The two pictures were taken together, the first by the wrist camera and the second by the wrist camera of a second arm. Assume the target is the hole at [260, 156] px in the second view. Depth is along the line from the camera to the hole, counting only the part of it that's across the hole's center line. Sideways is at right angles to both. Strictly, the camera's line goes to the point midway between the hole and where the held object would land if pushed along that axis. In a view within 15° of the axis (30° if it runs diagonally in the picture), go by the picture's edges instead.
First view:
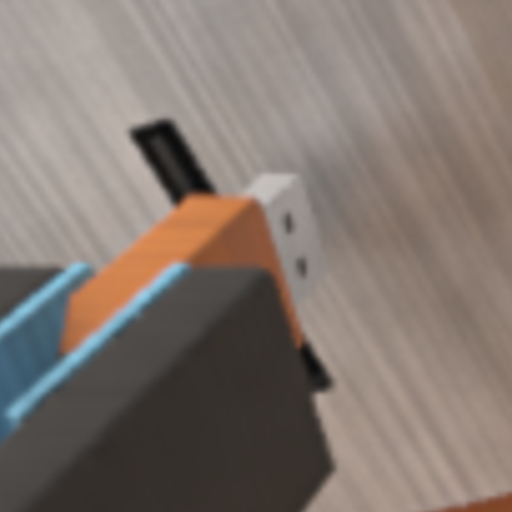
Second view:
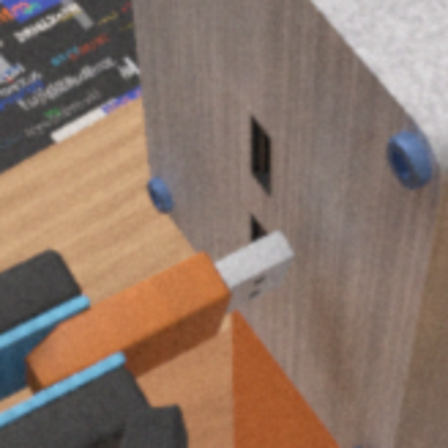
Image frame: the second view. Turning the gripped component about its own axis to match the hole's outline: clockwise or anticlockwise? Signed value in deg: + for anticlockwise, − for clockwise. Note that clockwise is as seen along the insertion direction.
+15
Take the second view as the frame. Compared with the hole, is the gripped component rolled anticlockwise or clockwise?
Clockwise
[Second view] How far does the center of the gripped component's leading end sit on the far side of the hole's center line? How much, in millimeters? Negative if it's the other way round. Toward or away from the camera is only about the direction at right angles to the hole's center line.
-0.7
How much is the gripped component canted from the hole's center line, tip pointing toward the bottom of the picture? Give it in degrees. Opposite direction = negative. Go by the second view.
0
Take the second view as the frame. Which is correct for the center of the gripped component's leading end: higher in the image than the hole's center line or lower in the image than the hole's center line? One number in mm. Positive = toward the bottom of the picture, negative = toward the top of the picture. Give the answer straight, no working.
+14.5
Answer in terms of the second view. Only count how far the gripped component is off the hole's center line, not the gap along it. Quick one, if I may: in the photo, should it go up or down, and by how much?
Up, 14.5 mm
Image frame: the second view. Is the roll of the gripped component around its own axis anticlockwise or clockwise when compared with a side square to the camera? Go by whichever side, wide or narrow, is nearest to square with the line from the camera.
Anticlockwise
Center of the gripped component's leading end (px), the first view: [296, 223]
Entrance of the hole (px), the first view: [182, 177]
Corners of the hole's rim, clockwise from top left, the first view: [129, 131], [170, 119], [233, 221], [193, 232]
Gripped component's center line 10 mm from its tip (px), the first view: [257, 262]
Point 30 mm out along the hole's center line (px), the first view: [35, 296]
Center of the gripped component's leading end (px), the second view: [281, 257]
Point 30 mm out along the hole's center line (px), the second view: [82, 242]
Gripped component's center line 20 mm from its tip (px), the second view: [165, 318]
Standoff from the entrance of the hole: 4.3 mm
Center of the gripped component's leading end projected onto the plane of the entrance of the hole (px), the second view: [305, 245]
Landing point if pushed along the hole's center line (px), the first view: [312, 208]
